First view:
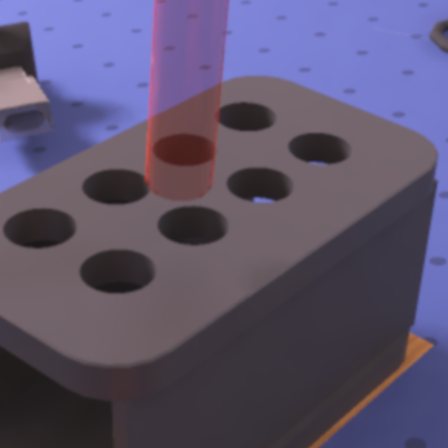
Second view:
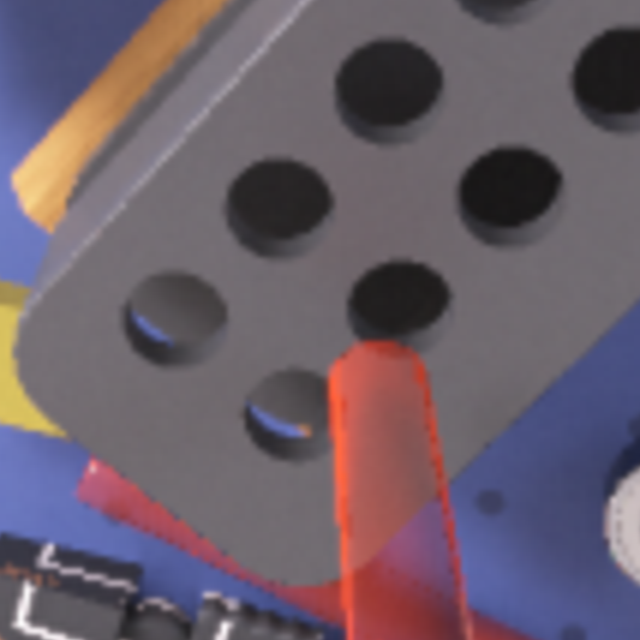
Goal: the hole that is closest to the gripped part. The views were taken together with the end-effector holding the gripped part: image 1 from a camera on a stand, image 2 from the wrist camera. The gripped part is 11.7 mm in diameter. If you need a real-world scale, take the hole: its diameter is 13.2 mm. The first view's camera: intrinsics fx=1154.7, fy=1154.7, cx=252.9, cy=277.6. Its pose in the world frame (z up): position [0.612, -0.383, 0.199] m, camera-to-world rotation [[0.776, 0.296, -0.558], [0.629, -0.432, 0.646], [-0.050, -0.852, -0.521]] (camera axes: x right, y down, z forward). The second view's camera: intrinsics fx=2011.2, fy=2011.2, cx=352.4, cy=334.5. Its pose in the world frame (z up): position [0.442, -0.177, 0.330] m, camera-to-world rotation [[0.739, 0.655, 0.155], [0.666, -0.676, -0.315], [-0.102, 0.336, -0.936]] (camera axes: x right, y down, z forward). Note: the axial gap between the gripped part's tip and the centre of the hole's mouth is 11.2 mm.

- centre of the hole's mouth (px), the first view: (193, 225)
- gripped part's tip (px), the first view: (178, 184)
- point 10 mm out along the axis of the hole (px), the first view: (194, 178)
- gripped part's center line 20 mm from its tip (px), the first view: (186, 81)
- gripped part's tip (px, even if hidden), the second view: (378, 381)
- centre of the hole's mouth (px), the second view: (401, 309)
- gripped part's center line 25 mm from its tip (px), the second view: (391, 484)
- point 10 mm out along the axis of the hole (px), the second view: (402, 344)
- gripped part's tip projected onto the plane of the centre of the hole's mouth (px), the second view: (378, 341)
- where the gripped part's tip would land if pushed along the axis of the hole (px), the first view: (178, 238)

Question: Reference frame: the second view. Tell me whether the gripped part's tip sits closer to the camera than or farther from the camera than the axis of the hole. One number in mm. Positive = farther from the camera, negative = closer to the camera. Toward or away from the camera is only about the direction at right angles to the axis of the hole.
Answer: 4.2

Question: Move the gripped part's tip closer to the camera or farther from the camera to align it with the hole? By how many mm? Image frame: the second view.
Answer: 4.2 mm closer

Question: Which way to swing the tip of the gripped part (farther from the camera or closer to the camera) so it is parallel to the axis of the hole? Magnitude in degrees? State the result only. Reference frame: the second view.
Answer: 0 degrees

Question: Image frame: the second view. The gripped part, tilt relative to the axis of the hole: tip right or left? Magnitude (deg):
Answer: 3 degrees left

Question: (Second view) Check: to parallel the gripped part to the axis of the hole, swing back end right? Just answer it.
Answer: no

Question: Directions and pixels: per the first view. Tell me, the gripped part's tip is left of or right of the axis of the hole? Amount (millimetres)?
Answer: 2.7 mm left

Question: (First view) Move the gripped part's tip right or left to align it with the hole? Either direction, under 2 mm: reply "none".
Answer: right
